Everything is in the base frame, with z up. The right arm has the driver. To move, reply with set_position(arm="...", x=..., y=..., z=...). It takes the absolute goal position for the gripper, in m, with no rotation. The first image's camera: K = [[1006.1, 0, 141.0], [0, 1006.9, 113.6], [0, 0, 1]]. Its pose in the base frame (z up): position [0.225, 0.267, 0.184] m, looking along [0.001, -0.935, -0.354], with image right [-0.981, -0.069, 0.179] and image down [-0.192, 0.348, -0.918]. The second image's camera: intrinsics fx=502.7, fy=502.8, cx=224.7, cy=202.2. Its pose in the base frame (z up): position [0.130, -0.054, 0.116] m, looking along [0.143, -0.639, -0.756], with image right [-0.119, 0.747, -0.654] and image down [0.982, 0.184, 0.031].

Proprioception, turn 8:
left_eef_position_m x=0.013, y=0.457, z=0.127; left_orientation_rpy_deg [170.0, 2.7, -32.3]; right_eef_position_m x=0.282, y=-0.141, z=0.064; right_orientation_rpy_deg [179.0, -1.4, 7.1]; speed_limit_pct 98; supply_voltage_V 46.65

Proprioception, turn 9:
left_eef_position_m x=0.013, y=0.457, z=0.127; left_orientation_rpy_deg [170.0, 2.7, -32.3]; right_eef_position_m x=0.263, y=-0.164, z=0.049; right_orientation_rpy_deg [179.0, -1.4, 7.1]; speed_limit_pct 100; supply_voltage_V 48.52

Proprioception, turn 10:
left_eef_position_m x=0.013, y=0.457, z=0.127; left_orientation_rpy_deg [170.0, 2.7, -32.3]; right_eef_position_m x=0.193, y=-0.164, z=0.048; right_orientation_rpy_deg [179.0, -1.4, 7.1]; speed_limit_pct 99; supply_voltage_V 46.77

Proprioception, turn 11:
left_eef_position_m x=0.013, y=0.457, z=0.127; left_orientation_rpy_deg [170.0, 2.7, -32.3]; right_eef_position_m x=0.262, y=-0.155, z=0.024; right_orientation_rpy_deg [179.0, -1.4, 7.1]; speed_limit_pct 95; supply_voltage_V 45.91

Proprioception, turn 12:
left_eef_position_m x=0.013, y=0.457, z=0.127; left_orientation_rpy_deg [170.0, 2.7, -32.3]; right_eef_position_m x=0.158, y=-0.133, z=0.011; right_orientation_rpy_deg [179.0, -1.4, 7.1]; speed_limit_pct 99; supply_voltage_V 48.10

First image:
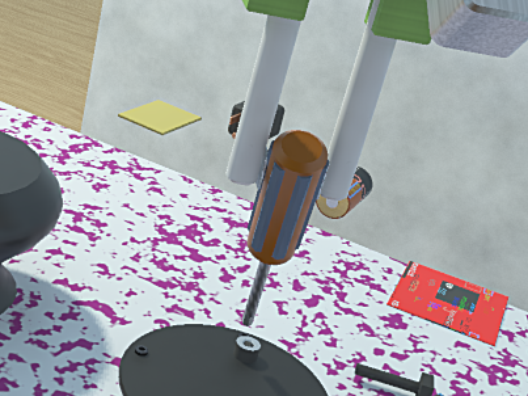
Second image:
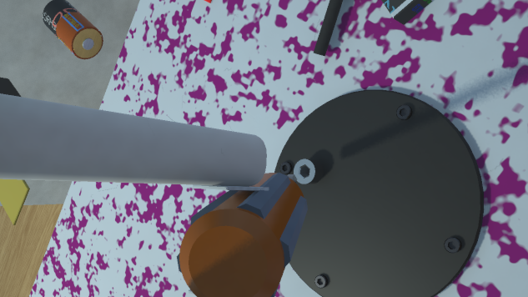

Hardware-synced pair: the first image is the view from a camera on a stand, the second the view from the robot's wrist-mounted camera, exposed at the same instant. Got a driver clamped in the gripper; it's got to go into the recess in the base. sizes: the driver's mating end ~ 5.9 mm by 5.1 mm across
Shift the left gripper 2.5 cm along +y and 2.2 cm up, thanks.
set_position(arm="left", x=0.013, y=0.482, z=0.149)
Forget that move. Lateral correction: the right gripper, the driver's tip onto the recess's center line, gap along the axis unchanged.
set_position(arm="right", x=0.154, y=-0.135, z=0.011)
